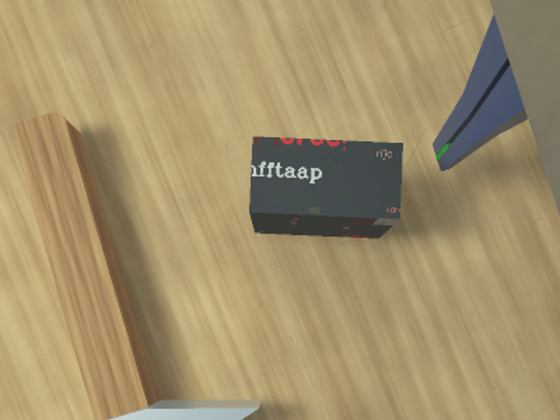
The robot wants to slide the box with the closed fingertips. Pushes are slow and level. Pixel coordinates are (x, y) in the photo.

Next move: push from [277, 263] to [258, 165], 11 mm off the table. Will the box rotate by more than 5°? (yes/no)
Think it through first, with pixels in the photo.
In the photo, it goes mostly up.
The center of mass is at [321, 192]. Projected to the push's height, it's at [319, 199].
The push's line passes left of the center of mass.
Pushing up, left of the center of mass, turns it clockwise.
Answer: yes
